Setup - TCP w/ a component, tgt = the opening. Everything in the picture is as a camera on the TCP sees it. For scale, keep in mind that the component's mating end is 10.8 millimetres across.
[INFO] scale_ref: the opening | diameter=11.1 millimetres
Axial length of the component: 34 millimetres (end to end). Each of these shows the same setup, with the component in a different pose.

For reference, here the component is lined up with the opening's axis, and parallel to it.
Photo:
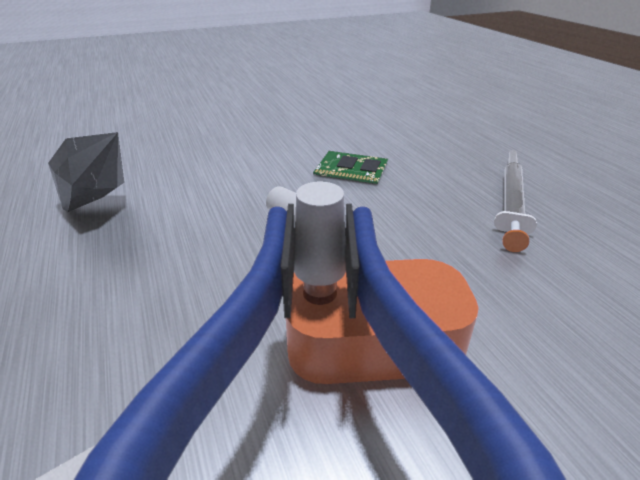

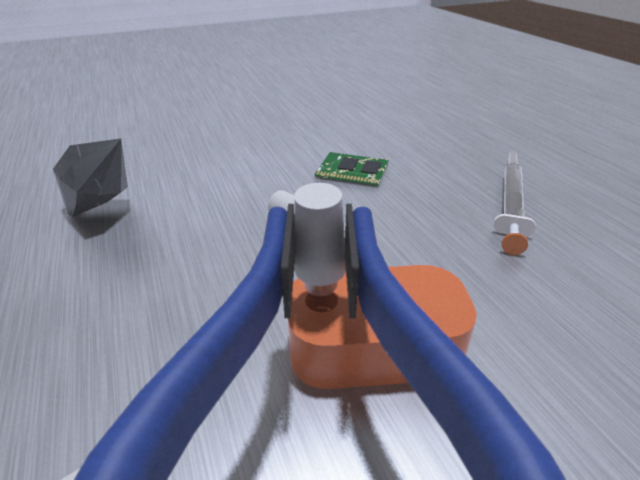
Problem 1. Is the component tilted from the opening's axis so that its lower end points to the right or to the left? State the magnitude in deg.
right, 0.9°
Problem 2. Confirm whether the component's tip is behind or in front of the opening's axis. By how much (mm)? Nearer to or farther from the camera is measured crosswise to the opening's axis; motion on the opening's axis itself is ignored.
behind, 0.1 mm

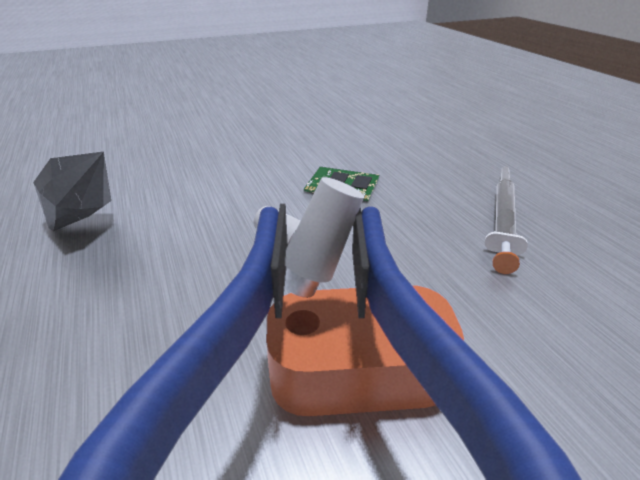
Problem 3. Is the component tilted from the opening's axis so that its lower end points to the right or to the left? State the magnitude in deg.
left, 23.4°
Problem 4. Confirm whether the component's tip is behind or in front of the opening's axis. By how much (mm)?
behind, 3.1 mm

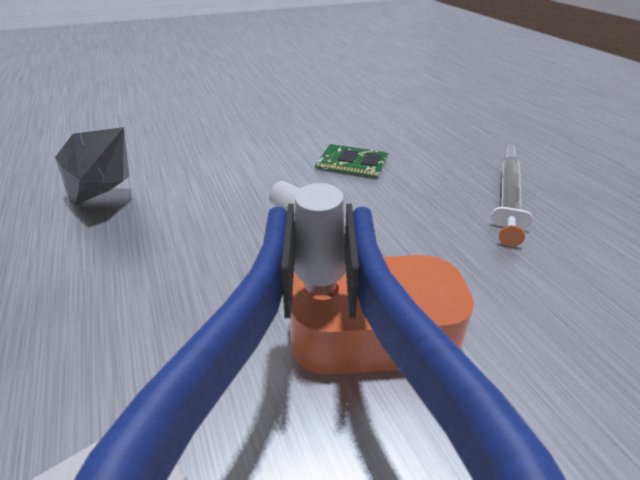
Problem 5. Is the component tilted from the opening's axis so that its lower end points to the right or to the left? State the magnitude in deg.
right, 0.9°
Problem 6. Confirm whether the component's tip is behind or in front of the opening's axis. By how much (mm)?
in front, 4.0 mm
